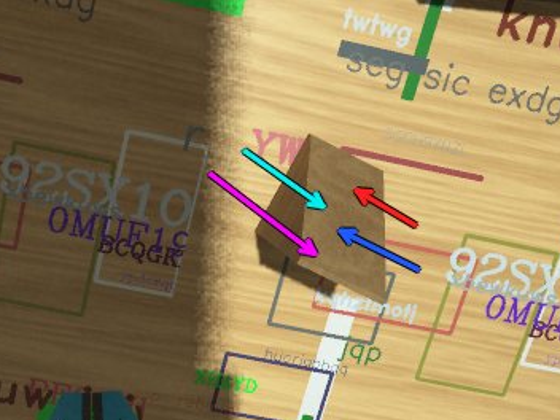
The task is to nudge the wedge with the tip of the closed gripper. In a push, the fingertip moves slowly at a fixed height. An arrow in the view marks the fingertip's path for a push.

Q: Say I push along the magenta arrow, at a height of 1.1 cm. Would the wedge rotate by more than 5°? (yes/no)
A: yes
